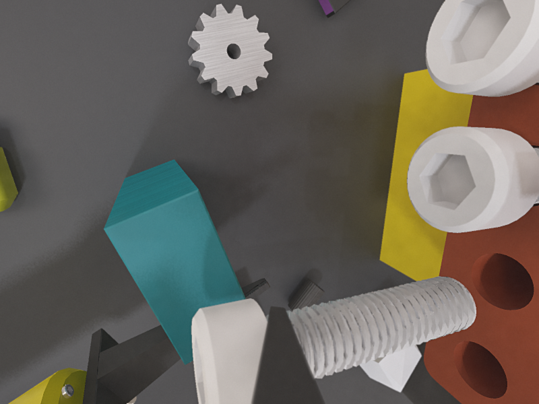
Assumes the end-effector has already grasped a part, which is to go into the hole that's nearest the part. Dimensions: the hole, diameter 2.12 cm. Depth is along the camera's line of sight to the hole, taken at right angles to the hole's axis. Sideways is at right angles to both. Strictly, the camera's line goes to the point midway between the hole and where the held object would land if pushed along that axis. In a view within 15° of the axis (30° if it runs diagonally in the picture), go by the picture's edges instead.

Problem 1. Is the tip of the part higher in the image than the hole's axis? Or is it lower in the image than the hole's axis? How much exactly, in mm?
2.4 mm lower
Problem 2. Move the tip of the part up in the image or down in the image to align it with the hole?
Up
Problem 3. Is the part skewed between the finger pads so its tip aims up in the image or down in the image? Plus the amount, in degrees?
7 degrees up
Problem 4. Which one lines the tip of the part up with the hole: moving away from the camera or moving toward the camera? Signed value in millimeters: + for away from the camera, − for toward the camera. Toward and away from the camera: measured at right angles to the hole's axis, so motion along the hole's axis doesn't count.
-10.0
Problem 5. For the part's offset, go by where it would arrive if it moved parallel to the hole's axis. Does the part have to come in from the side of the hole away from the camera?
Yes
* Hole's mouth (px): [499, 281]
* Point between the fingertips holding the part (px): [269, 357]
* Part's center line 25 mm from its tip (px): [401, 315]
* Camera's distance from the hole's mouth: 14.3 cm
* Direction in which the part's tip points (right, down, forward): [0.93, -0.06, 0.37]
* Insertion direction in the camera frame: [0.93, -0.06, 0.37]
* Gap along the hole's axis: 16.8 mm
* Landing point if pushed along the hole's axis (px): [479, 293]
